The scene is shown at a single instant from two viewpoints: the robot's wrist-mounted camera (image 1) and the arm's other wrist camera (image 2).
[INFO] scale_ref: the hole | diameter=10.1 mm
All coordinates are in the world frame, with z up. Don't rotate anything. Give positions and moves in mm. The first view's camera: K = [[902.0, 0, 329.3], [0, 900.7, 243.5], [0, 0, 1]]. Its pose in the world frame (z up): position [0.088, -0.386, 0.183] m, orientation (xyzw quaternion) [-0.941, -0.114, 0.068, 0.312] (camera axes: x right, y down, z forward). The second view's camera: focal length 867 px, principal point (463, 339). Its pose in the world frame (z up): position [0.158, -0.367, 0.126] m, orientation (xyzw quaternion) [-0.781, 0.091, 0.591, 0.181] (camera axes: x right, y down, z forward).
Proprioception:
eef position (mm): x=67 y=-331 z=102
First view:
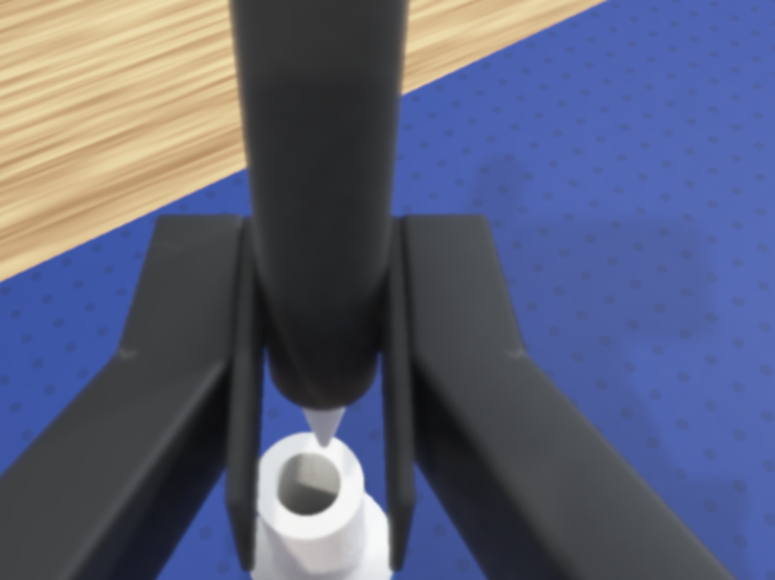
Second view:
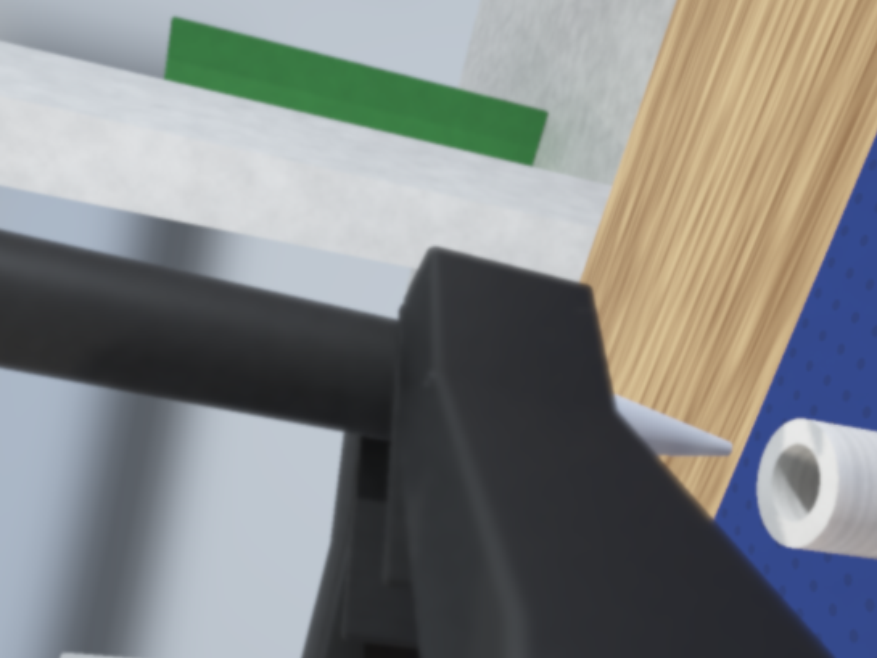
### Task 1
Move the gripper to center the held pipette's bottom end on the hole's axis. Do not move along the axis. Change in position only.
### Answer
x=-3 y=-2 z=0
